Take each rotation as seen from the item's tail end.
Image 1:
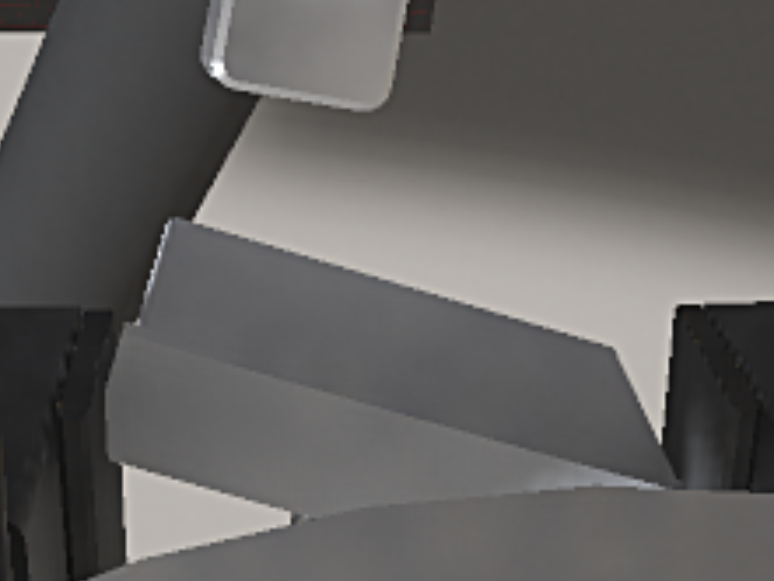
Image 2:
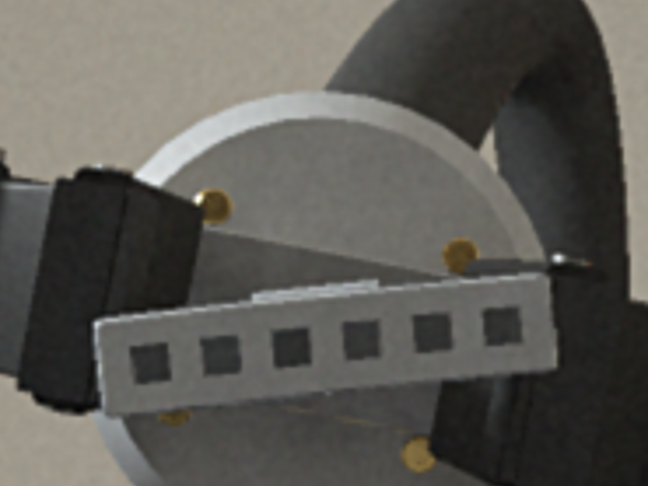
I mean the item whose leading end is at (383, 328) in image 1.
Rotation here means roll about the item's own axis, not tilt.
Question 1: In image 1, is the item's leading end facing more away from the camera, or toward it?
away
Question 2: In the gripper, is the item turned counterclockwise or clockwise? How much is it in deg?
17° clockwise
